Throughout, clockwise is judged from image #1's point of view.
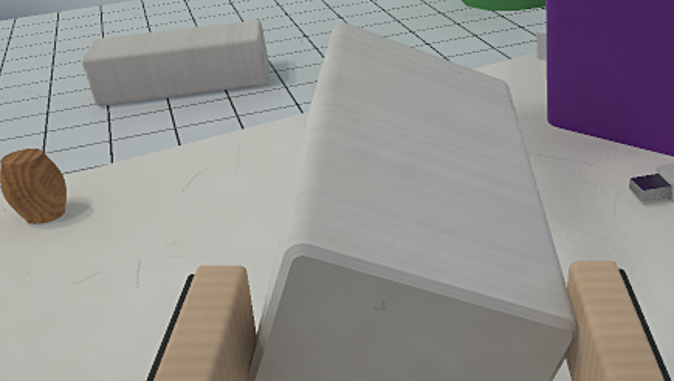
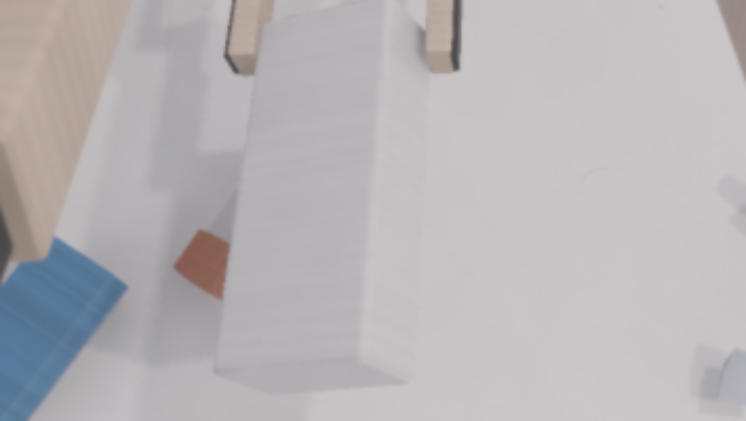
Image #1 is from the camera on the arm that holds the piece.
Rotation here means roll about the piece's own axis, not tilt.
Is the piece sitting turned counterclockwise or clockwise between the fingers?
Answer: Clockwise
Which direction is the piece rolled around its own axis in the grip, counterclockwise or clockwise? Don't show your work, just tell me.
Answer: Clockwise
